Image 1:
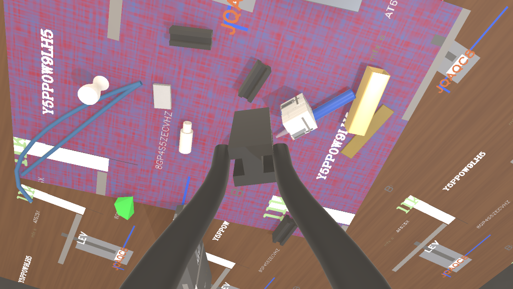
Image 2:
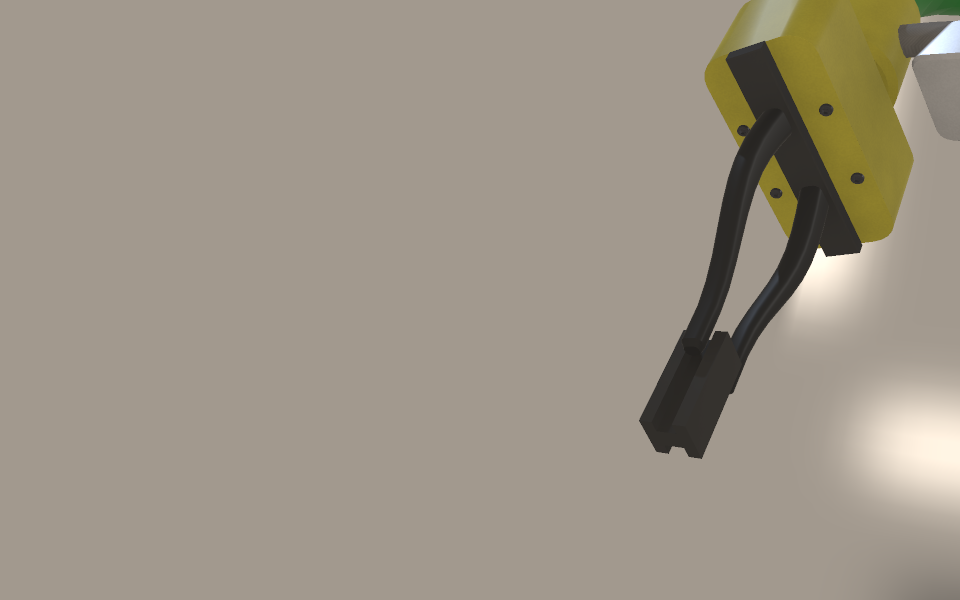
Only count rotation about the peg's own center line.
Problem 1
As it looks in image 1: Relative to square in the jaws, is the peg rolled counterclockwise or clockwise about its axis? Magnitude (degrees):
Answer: 7° counterclockwise
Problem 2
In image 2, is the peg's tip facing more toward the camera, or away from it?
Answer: toward
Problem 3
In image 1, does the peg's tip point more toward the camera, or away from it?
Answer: away
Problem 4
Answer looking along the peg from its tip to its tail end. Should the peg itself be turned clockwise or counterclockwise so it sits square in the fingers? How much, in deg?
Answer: 7° counterclockwise
